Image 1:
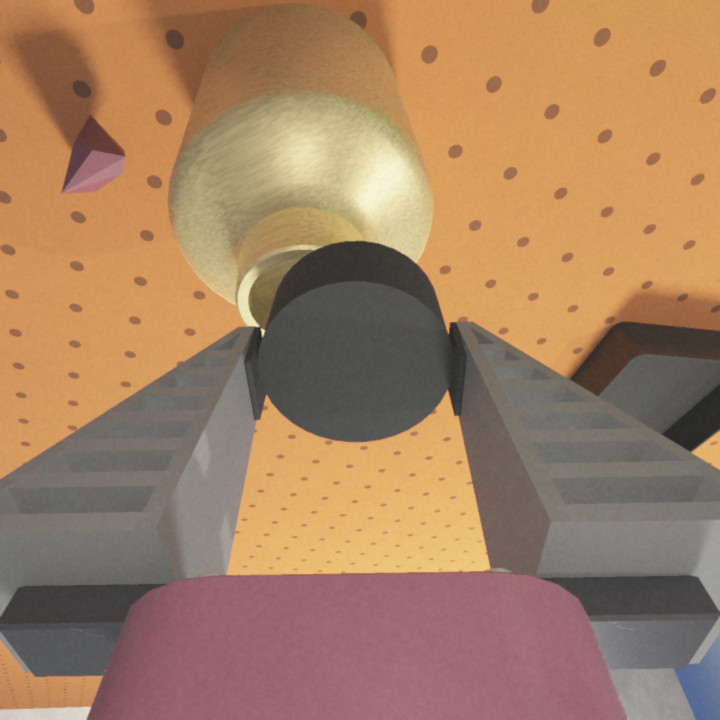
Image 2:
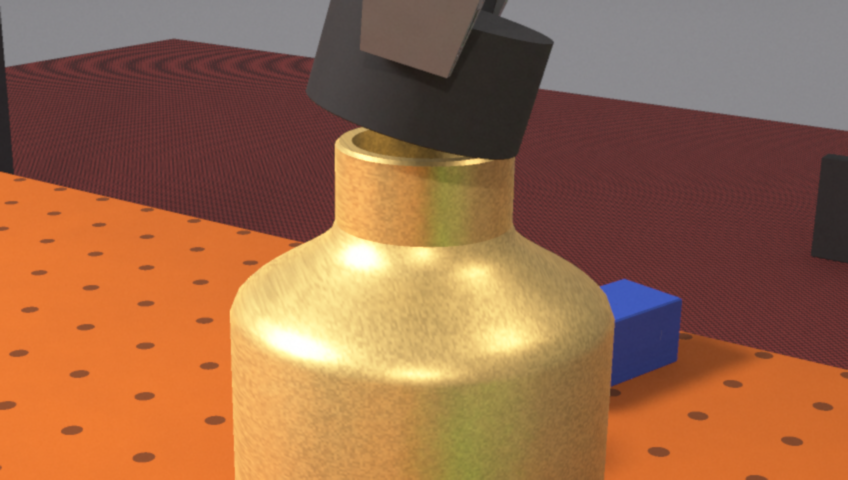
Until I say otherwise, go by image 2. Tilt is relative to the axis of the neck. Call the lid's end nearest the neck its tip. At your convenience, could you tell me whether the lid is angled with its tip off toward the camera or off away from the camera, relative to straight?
Toward

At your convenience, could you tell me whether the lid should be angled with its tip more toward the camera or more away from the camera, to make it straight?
Away

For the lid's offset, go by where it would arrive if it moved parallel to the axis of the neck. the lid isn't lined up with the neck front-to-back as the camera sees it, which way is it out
forward, toward the camera

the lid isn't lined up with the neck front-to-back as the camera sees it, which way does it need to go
back, away from the camera

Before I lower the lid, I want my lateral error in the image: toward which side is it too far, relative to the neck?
The left.

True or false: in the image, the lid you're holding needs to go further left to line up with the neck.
False

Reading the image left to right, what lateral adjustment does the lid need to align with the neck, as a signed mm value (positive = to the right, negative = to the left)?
+2.8 mm

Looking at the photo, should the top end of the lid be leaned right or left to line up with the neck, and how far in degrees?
Left, 16°
